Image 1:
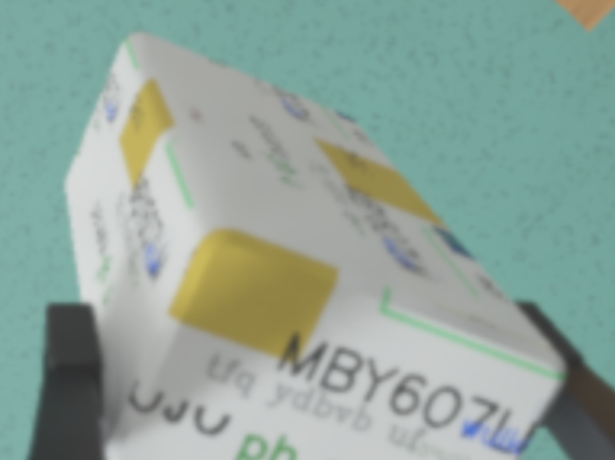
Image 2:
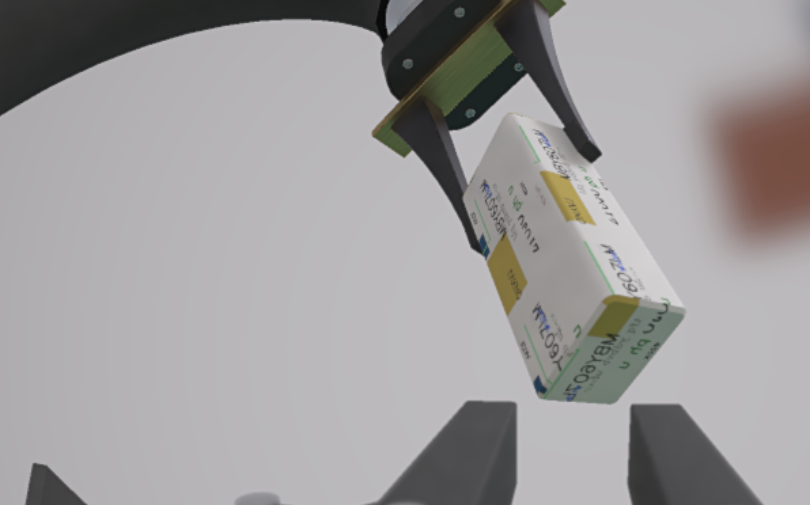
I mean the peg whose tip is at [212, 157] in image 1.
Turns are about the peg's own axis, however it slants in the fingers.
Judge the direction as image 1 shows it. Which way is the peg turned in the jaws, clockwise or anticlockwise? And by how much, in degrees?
21° clockwise
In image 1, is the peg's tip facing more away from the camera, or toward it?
away
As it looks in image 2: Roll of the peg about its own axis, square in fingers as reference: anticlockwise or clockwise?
anticlockwise
